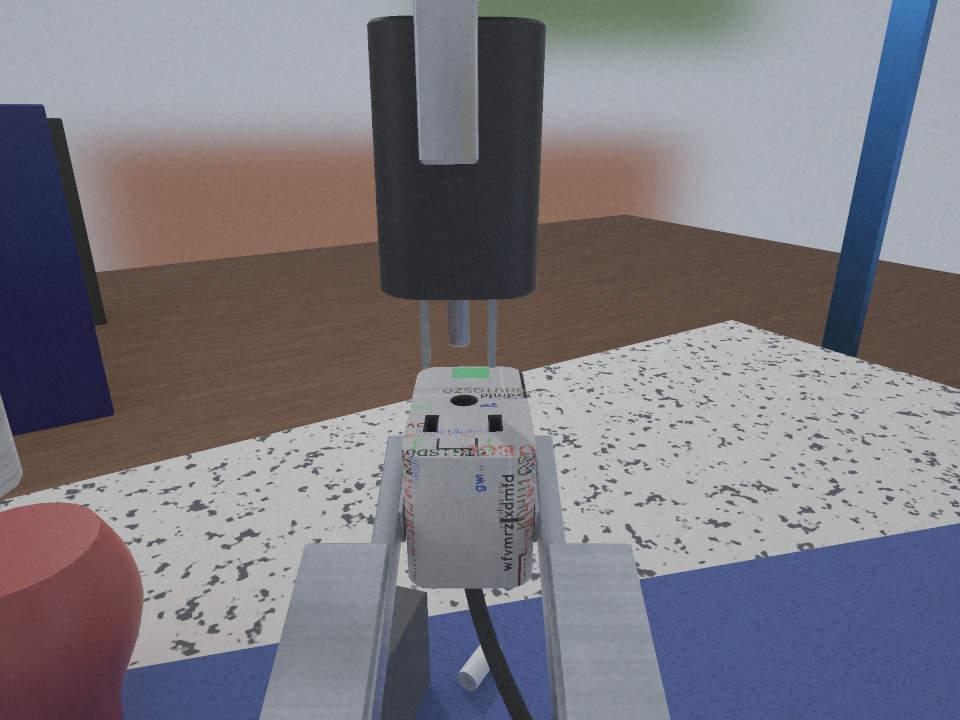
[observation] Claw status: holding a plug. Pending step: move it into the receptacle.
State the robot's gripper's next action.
Shift the plug 0.8 mm right and 3.3 mm closer to the camera. Then push it straight in.
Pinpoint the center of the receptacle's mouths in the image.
(463,412)
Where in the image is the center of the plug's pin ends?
(458,353)
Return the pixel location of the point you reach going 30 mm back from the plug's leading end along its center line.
(457,203)
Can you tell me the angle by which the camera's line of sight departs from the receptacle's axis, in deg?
65°
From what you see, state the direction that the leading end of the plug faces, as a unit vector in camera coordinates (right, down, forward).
[-0.01, 0.93, 0.36]
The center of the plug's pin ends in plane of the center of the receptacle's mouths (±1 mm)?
No
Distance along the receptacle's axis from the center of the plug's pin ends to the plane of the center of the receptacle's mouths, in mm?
11.6 mm
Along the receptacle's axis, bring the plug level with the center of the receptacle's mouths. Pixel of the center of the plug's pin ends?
(459,405)
